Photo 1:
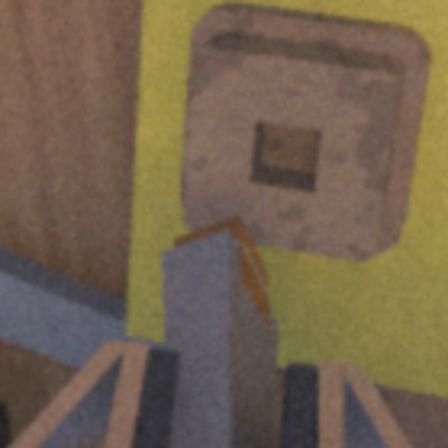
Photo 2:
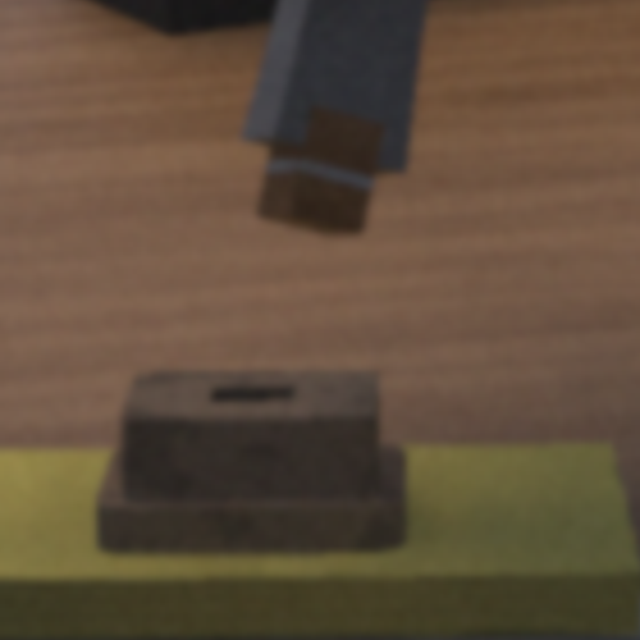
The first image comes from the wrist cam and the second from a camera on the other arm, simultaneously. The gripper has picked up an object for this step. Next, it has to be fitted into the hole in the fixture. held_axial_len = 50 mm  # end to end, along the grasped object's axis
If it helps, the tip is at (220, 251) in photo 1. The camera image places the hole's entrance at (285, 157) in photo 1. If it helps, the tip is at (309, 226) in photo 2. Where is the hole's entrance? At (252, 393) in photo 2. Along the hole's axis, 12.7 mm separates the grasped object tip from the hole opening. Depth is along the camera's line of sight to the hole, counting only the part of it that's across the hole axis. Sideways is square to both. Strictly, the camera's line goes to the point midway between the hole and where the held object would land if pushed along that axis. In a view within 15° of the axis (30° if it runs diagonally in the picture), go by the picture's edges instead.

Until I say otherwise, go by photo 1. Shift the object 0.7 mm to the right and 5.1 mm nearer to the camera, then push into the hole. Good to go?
Not yet. Swing the object's rear end 19° to the left and 6° nearer to the camera, pivoting on its tip. Turn it 26° clockwise, as seen from its rear end. Then make that move, and guide it straight in.
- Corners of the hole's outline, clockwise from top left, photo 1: (255, 120), (322, 130), (314, 193), (249, 182)
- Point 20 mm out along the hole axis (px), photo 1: (235, 242)
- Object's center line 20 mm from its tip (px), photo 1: (222, 420)
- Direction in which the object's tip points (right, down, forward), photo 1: [-0.01, -0.62, 0.79]
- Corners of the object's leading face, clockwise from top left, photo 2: (255, 217), (290, 215), (363, 235), (327, 236)
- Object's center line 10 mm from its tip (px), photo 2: (336, 90)
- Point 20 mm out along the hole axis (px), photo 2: (246, 121)
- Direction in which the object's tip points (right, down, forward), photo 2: [-0.20, 0.98, 0.02]
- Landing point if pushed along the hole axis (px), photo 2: (312, 399)
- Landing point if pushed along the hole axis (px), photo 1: (253, 196)
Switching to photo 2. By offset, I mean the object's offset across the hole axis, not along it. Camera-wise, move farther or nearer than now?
Farther
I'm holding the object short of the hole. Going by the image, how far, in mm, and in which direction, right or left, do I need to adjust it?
4.4 mm, left
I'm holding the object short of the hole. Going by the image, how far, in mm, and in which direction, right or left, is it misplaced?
4.4 mm, right
